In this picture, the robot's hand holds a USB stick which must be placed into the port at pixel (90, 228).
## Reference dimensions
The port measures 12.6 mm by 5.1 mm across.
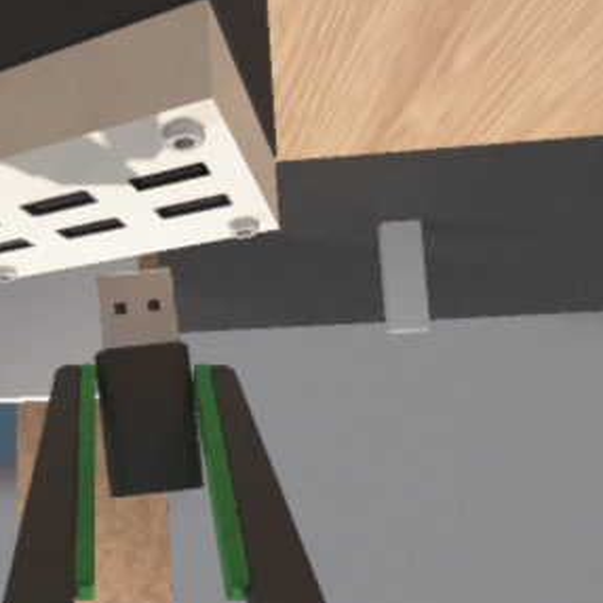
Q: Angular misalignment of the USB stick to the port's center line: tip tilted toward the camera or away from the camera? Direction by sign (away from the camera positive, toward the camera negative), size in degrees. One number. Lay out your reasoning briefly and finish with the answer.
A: If it were straight, the USB stick would be seen about 72° from end-on
It's seen about 75° from end-on
Its back end leans 75 - 72 = 3° away from the camera, so its tip points toward the camera
Answer: -3
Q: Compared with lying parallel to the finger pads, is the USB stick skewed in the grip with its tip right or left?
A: left
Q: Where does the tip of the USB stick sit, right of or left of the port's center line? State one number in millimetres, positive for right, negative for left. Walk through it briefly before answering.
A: Tip at (132, 275), port at (90, 228)
Gap along the axis ≈ 13.8 mm
Pushed straight in, it lands at (129, 194)
Its miss has a component of 39.6 px right
Scale that way ≈ 5.68 px/mm
Offset = 39.6 / 5.68 = 7.0 mm
Answer: 7.0
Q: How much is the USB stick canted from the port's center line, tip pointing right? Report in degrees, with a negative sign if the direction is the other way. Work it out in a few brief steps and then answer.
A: Tip at (132, 275)
30 mm back along its center line: (153, 460)
If it were straight, that would be at (138, 461)
The difference has a component of 15.3 px right
At about 6.35 px/mm, that's 15.3 / 6.35 = 2.4 mm
Its back end leans asin(2.4 / 30) = 5° that way, so its tip points left
Answer: -5
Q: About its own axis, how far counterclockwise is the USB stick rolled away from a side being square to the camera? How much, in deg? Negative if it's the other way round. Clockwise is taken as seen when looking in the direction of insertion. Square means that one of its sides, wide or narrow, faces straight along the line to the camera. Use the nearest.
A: -5
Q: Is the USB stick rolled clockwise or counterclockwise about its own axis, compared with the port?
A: clockwise
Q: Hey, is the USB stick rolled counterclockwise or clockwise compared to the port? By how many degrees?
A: clockwise, 26 deg
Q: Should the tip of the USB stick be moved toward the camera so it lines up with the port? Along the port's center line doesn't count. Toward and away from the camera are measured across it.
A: no
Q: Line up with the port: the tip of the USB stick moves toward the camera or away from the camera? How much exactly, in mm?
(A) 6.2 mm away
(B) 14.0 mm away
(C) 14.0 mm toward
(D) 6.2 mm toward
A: B
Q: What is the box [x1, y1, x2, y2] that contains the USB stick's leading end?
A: [95, 267, 170, 282]
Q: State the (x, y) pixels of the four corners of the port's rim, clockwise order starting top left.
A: (54, 230), (115, 217), (127, 226), (67, 239)
